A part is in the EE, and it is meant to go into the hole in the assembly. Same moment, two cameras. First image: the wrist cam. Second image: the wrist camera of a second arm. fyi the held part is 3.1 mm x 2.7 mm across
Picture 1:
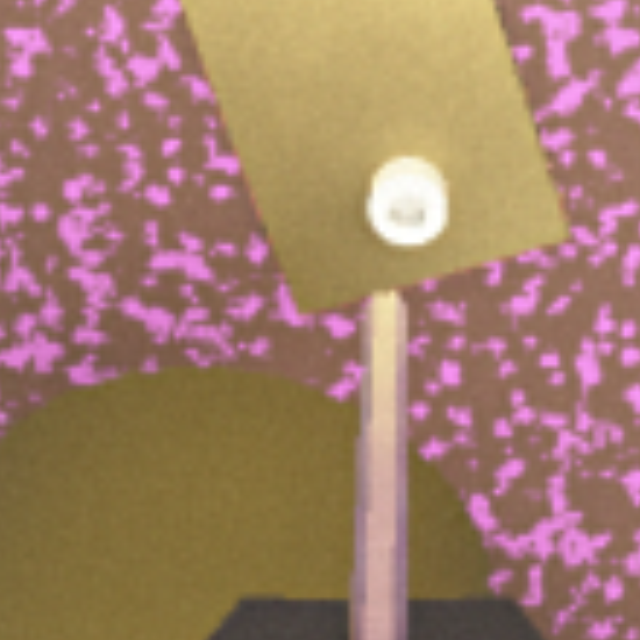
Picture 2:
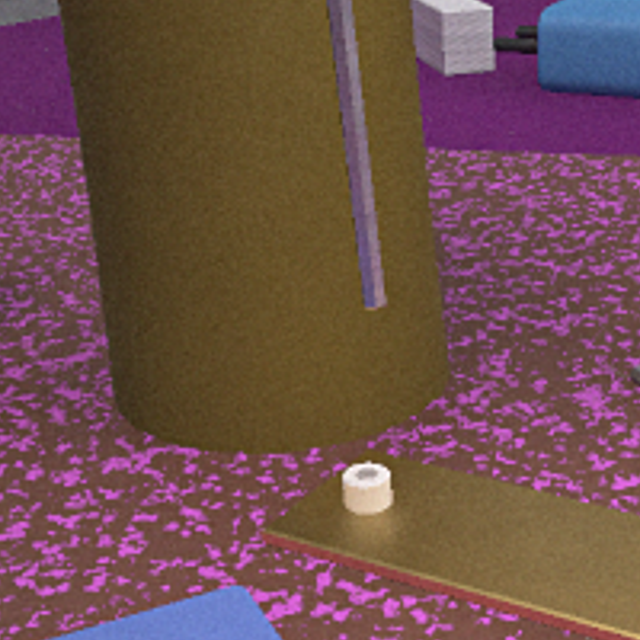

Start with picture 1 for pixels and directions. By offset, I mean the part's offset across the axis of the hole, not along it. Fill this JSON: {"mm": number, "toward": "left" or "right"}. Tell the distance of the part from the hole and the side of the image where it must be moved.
{"mm": 1.4, "toward": "right"}

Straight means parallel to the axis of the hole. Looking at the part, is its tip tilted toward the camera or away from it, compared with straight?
toward

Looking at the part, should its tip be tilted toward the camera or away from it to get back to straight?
away

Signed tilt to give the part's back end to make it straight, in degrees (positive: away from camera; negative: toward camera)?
-2°

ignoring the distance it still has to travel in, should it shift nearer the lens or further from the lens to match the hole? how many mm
further from the lens, 3.6 mm
